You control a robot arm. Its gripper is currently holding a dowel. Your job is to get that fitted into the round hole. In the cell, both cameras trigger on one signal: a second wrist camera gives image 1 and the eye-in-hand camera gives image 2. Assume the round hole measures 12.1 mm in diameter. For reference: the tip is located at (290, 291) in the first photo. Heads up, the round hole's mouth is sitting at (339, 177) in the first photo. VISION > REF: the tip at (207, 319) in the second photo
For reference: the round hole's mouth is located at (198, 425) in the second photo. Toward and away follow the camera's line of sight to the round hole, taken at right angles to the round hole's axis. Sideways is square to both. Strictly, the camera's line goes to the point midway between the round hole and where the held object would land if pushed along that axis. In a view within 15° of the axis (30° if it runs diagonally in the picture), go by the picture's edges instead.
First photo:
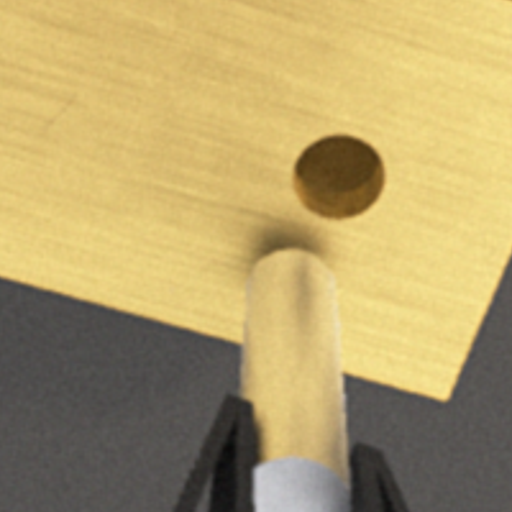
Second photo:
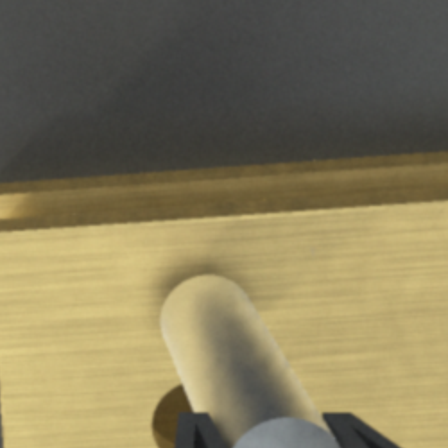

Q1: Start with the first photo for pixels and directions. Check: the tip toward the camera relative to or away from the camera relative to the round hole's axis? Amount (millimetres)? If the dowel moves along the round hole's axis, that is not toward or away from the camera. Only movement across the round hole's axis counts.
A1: away, 14 mm

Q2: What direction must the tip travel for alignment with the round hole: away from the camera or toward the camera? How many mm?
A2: toward, 14 mm

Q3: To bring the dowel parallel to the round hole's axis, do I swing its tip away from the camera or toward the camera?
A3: toward

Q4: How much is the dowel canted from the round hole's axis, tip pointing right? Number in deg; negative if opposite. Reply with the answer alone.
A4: 0.9
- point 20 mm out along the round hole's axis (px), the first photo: (348, 250)
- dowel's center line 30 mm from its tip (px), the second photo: (252, 410)
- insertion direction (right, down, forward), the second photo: [0.03, -0.18, 0.98]
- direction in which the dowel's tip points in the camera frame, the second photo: [0.00, -0.20, 0.98]
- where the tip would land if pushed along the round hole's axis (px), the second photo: (202, 310)
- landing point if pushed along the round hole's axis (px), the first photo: (290, 275)

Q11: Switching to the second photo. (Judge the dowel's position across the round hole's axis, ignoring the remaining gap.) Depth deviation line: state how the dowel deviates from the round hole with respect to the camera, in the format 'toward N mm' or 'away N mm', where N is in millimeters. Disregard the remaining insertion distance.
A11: toward 14 mm

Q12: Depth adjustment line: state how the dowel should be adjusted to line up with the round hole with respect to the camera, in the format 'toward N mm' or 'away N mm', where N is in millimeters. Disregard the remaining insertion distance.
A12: away 14 mm
